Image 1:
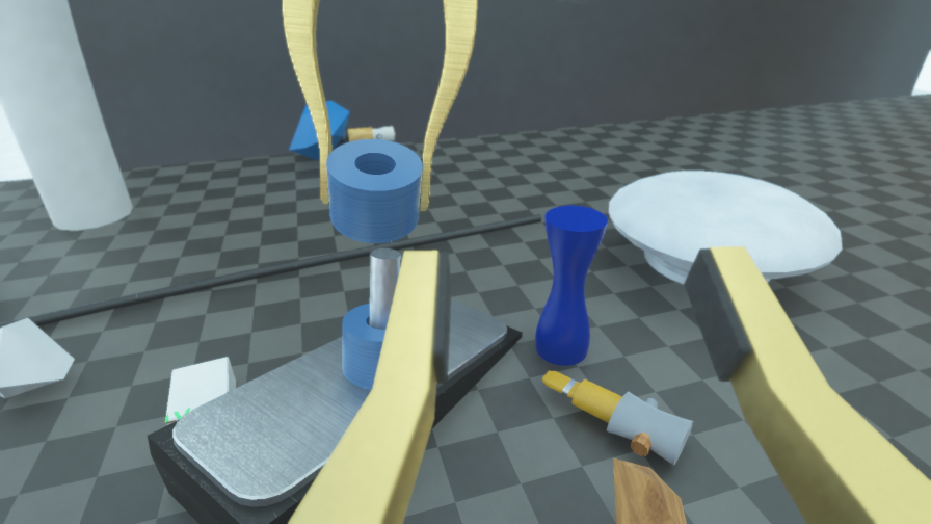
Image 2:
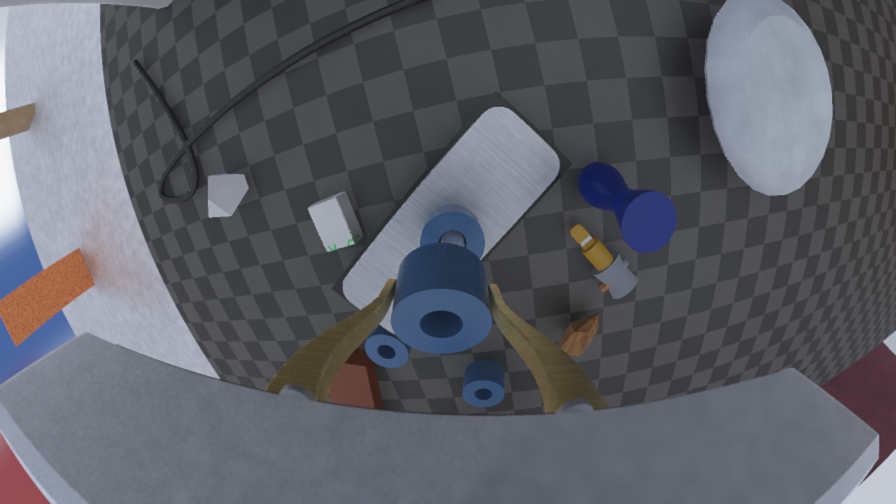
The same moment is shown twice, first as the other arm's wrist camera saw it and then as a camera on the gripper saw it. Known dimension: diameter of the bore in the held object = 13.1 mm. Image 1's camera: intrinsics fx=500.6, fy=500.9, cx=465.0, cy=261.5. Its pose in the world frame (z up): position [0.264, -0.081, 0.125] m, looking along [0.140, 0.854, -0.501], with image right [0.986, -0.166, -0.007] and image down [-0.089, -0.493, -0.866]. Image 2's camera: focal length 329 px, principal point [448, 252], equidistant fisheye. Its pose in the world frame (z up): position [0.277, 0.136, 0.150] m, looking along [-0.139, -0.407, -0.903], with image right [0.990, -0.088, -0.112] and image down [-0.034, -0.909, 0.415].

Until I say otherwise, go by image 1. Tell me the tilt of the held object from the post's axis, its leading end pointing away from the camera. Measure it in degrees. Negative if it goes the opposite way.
21
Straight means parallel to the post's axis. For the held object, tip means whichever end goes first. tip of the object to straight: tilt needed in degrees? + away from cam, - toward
-21°
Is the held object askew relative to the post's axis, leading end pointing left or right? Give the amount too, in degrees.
right, 1°
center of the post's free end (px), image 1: [385, 253]
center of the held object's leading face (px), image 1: [375, 215]
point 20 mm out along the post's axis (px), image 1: [387, 200]
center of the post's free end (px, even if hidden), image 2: [453, 263]
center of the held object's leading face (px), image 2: [441, 277]
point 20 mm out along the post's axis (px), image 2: [453, 283]
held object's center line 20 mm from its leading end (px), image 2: [441, 322]
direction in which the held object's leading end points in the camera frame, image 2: [-0.01, -0.61, 0.79]
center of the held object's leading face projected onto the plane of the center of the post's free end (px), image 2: [442, 263]
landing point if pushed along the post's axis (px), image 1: [374, 253]
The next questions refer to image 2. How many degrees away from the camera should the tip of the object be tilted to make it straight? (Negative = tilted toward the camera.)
21°
